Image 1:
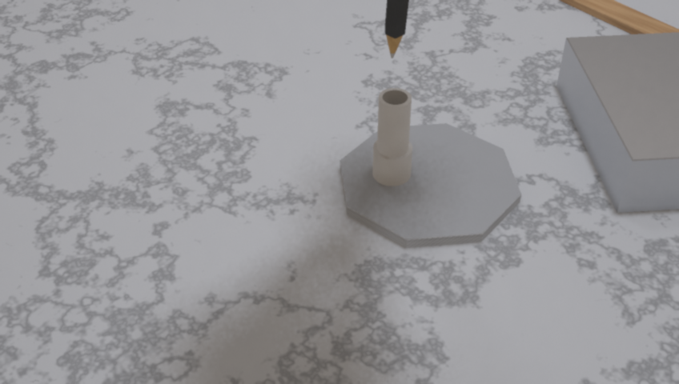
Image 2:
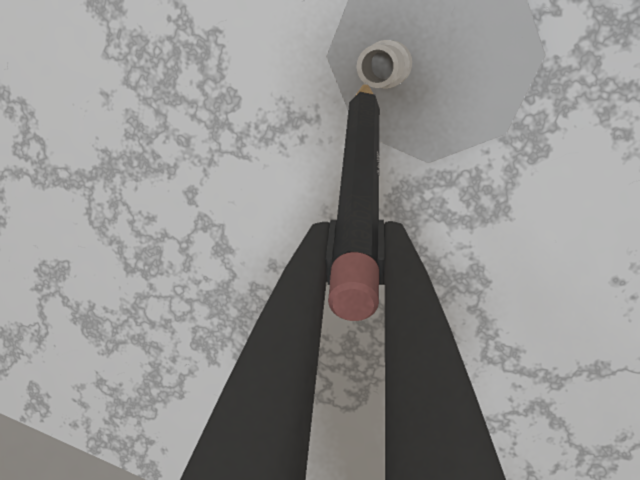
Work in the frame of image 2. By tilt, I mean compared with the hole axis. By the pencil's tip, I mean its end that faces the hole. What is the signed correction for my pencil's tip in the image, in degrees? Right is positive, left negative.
6°
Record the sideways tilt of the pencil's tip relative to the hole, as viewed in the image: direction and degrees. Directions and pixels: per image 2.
Left, 6°
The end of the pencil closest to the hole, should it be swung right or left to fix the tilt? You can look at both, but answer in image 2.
It should be swung right.
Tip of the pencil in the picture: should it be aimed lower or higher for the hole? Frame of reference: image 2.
lower
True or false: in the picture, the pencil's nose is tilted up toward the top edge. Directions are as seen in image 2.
True
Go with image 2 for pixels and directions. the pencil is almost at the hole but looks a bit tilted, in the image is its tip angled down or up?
its tip is angled up.
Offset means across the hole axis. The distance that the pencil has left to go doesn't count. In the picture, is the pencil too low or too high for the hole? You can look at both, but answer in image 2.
It's too low in the picture.
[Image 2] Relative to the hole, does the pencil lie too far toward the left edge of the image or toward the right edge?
It lies too far toward the left edge.
